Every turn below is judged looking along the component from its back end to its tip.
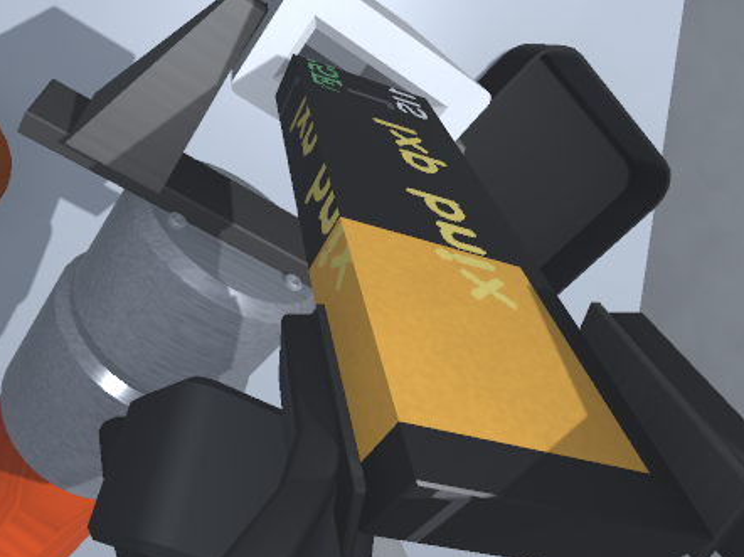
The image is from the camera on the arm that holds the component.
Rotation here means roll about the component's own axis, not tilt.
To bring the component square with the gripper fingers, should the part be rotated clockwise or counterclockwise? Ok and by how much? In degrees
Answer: Counterclockwise, 20 deg

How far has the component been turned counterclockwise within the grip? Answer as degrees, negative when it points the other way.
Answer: -20
